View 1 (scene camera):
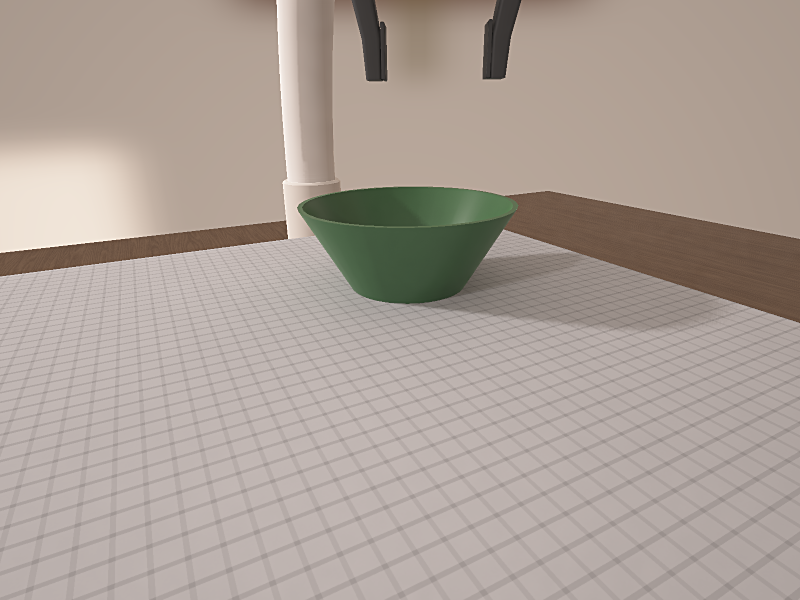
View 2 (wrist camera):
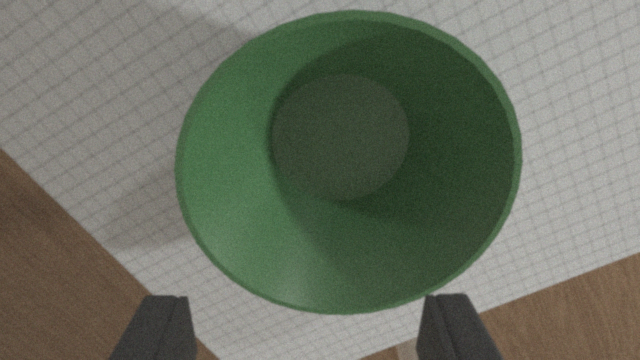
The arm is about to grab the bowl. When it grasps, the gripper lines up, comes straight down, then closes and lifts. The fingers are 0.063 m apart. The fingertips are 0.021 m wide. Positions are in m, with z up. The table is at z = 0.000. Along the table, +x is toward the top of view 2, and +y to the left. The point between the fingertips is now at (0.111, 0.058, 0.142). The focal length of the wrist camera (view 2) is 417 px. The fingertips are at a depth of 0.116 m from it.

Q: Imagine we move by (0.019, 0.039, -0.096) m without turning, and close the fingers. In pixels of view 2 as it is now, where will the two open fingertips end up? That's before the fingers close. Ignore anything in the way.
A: (152, 129) and (291, 129)

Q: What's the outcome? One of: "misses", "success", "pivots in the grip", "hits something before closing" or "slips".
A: pivots in the grip

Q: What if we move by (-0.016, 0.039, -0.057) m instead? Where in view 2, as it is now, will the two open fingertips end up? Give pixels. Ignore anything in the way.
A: (137, 244) and (290, 243)

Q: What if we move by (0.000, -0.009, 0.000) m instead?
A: (224, 322) and (449, 321)

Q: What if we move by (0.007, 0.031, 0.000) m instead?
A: (71, 307) and (307, 306)

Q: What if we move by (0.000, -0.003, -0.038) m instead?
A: (227, 239) and (402, 238)

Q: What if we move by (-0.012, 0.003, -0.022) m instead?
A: (207, 297) and (392, 296)

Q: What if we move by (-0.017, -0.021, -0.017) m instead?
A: (277, 318) and (464, 317)

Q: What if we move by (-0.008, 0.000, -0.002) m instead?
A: (199, 337) and (415, 335)
